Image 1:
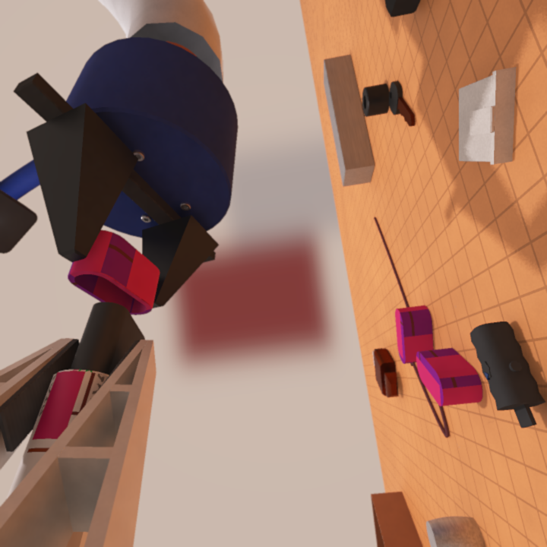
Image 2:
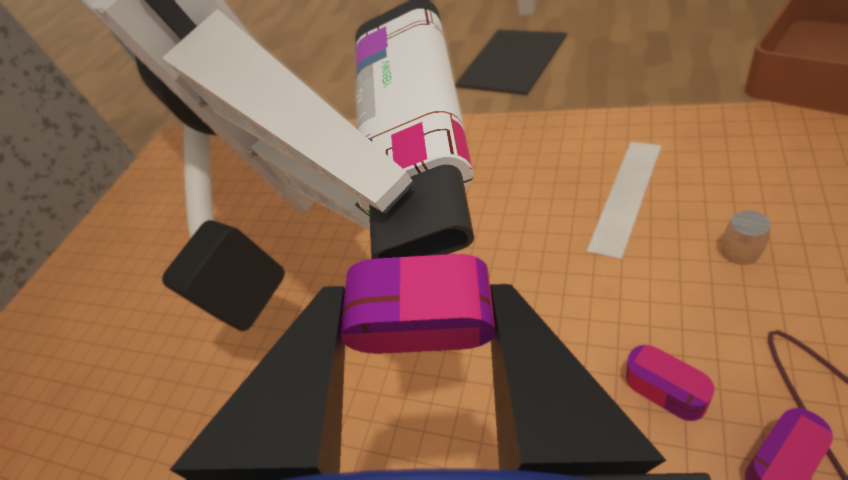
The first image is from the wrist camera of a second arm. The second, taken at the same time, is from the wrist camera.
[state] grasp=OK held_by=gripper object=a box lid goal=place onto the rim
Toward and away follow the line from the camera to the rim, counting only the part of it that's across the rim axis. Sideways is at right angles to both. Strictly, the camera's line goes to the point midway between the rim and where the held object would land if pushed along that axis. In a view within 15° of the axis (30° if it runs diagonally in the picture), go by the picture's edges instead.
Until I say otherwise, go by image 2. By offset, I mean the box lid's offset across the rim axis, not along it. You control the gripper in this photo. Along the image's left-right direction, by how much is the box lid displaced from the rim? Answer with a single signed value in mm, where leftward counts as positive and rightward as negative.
+2.0 mm

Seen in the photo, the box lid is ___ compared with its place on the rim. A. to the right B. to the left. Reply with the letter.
B

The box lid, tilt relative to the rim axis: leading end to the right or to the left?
right

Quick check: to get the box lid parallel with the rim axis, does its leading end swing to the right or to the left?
left

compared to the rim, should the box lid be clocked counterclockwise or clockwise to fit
counterclockwise

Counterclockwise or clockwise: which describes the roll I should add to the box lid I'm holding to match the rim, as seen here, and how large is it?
Counterclockwise, 19.6°.

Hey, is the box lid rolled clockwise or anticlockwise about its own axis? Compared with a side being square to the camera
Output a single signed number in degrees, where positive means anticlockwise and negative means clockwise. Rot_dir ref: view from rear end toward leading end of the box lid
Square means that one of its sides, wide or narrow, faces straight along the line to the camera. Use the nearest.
4.7

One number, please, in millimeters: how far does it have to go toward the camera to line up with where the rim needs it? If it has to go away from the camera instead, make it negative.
-6.2 mm

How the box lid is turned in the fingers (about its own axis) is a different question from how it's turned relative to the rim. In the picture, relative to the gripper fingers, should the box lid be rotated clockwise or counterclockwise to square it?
It should be rotated clockwise.

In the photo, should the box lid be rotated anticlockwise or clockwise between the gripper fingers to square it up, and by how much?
It should be rotated 4.7° clockwise between the fingers.

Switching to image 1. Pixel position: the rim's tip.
(120, 324)

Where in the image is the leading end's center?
(112, 295)

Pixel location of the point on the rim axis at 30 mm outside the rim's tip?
(139, 260)

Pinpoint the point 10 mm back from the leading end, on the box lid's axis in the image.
(119, 273)

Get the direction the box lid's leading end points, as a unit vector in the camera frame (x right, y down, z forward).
[-0.01, 0.85, -0.52]

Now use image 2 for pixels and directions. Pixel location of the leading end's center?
(417, 274)

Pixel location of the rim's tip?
(421, 250)

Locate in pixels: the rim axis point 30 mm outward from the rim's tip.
(432, 344)

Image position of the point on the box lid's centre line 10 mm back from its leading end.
(417, 307)

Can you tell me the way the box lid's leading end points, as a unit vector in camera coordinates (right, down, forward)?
[-0.02, -0.80, 0.59]

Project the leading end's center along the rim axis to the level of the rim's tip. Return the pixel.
(413, 237)

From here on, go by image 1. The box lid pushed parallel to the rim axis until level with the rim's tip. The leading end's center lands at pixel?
(103, 324)

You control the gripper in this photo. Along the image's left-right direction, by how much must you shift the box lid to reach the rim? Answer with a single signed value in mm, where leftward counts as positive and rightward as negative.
-5.7 mm
